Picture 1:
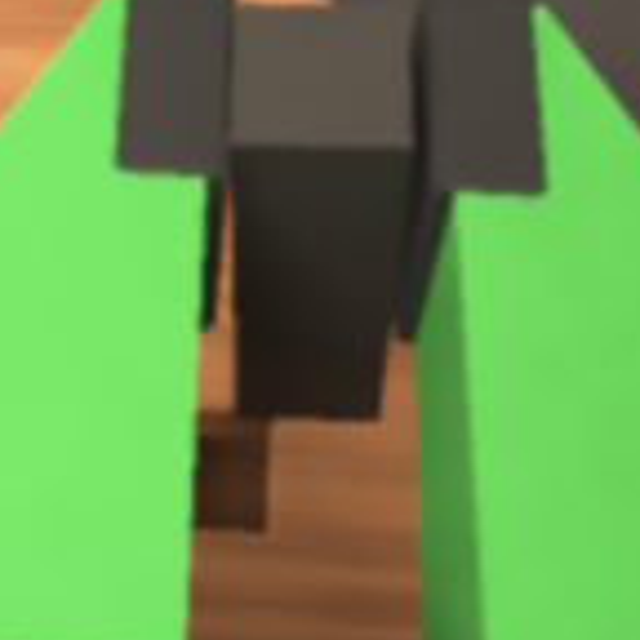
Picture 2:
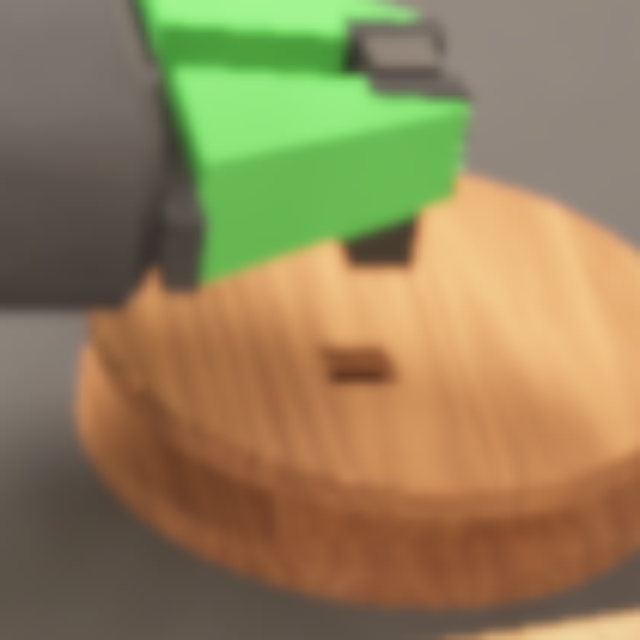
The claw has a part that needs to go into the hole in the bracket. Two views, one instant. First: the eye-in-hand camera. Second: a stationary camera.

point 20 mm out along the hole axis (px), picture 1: [218, 350]
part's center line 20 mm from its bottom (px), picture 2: [390, 137]
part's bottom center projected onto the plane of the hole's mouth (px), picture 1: [282, 494]
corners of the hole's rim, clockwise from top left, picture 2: [320, 343], [386, 343], [399, 381], [332, 381]
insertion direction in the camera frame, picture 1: [0.00, 0.61, 0.79]
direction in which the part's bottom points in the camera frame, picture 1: [0.06, 0.61, 0.79]
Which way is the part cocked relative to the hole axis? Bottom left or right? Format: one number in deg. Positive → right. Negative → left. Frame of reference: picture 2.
1
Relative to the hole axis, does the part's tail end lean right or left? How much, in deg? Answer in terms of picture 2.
1° left
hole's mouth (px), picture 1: [207, 466]
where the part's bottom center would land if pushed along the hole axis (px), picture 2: [354, 384]
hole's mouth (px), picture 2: [359, 362]
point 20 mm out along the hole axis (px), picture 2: [376, 254]
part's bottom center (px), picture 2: [374, 254]
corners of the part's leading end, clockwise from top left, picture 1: [237, 291], [377, 296], [380, 423], [233, 418]
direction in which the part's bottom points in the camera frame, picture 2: [-0.07, 0.84, 0.53]
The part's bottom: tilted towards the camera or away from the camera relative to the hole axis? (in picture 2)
towards
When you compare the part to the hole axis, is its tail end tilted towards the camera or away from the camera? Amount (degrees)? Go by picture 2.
3° away
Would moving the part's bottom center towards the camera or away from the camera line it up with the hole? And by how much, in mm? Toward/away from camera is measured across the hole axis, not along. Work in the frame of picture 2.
6.6 mm away
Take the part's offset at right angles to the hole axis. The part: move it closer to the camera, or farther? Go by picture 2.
Farther
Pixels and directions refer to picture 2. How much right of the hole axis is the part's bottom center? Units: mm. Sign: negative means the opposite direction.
-0.3
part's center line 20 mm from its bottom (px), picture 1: [314, 206]
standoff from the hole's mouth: 23.9 mm
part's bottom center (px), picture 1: [307, 355]
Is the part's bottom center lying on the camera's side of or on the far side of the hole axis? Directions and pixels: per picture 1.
camera's side
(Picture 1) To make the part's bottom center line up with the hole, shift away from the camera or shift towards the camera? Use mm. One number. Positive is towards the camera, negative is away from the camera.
-1.4
